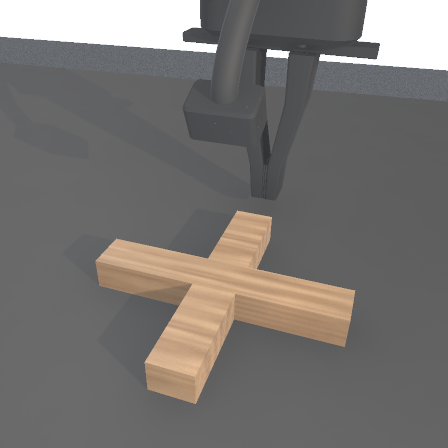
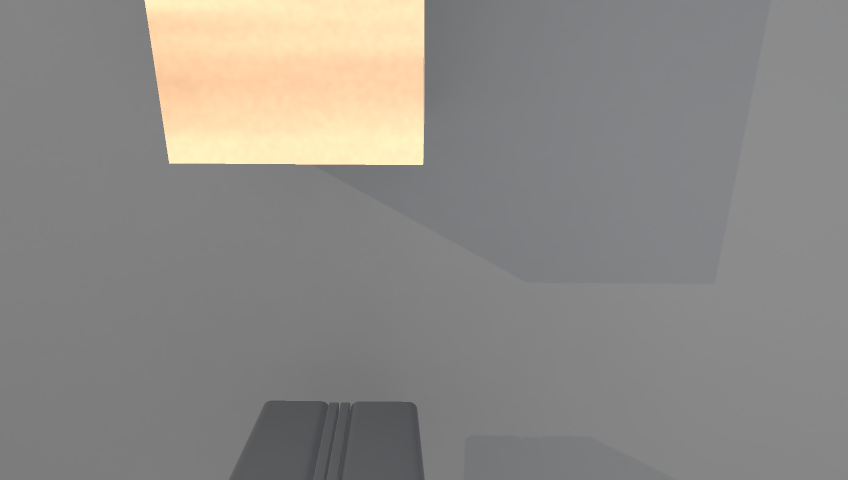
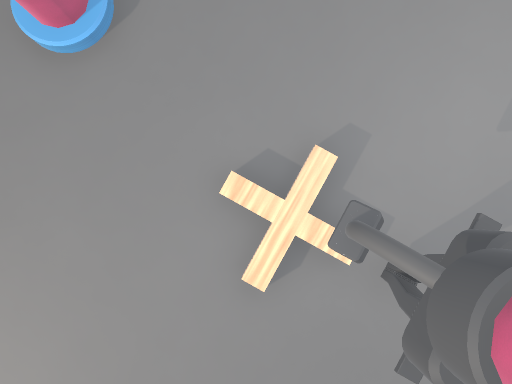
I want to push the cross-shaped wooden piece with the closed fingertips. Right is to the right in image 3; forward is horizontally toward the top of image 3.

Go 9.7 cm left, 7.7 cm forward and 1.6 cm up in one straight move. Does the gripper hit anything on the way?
Yes.
